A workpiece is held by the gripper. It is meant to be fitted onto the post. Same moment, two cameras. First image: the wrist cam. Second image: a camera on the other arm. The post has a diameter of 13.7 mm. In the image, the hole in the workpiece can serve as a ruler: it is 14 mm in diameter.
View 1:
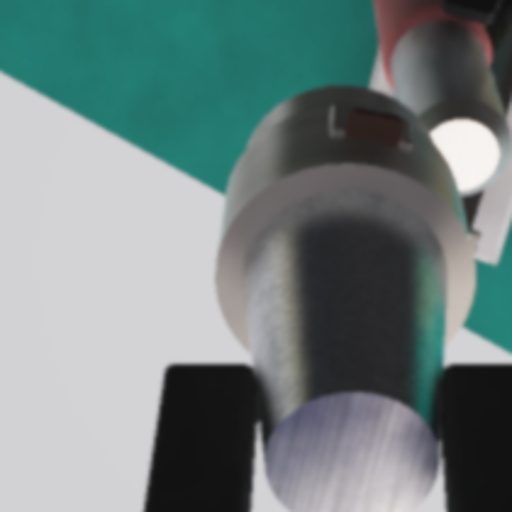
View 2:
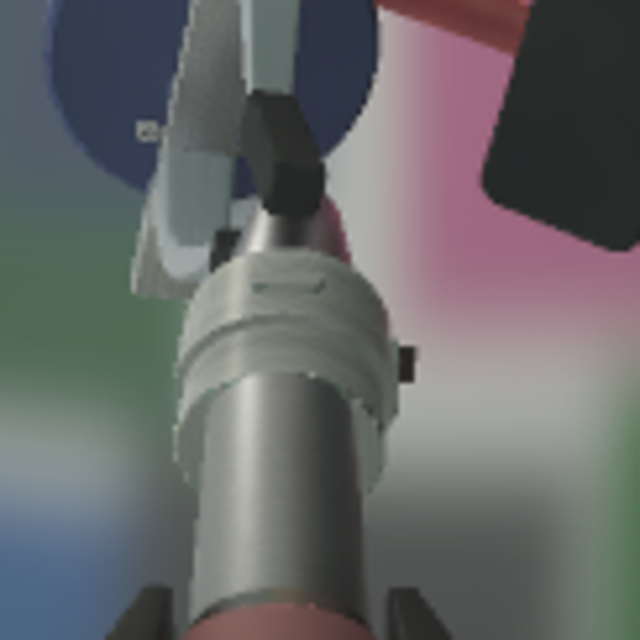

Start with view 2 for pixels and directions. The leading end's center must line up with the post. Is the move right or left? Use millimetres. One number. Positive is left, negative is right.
-0.1

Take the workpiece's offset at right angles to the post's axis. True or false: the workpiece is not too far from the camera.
False

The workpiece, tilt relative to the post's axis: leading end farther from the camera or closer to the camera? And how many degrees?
1° closer
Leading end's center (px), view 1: (341, 177)
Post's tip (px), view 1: (459, 155)
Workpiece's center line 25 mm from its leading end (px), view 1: (345, 289)
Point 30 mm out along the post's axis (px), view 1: (490, 287)
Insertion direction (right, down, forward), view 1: [-0.03, -0.53, 0.85]
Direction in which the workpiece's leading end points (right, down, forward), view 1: [-0.02, -0.49, 0.87]
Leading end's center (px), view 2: (280, 454)
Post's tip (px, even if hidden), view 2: (281, 414)
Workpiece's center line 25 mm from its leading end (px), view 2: (288, 327)
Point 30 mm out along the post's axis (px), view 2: (282, 250)
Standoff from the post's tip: 11.2 mm
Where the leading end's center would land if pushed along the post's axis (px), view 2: (279, 525)
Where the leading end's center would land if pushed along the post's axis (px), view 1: (339, 134)

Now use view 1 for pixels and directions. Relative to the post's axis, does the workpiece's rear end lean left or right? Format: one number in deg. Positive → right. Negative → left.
0
